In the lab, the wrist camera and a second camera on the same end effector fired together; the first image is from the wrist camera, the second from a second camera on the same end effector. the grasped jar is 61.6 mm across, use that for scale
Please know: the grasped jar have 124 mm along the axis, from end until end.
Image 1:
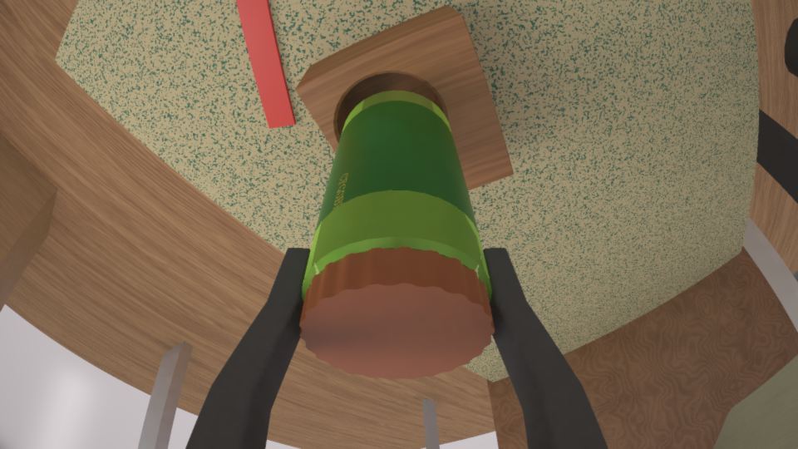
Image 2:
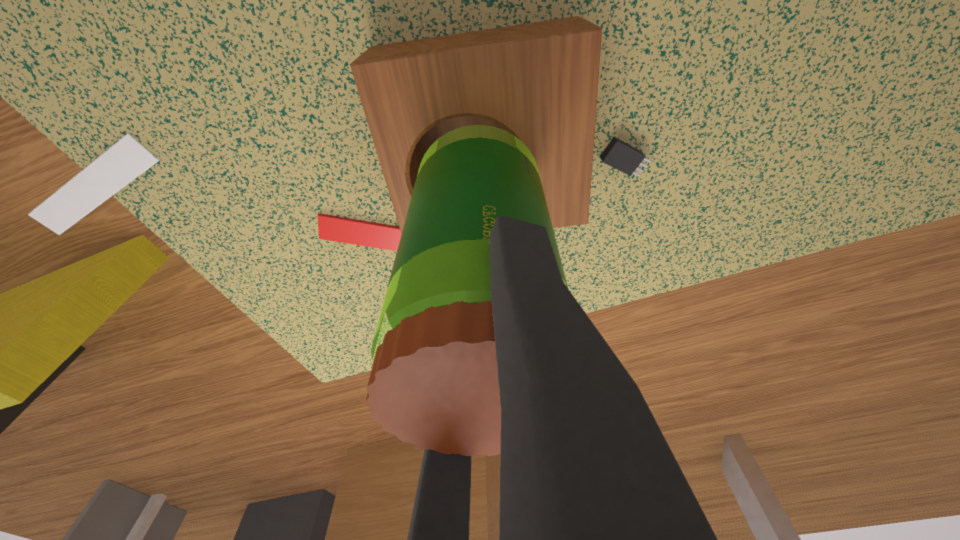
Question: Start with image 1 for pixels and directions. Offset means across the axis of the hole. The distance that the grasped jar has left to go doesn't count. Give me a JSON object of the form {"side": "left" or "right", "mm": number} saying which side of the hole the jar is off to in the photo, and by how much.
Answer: {"side": "right", "mm": 2.7}

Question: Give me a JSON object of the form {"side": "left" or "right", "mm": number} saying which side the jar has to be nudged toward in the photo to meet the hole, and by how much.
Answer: {"side": "left", "mm": 2.7}

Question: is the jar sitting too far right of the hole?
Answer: yes

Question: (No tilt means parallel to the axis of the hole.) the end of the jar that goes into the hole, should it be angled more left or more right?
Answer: left

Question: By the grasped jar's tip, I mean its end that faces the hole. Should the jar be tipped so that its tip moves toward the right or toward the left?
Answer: Its tip should move toward the left.

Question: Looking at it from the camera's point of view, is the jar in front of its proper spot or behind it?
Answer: behind

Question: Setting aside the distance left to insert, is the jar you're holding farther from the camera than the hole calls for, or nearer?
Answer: Farther

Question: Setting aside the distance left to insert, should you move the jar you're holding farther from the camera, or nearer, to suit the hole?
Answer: Nearer
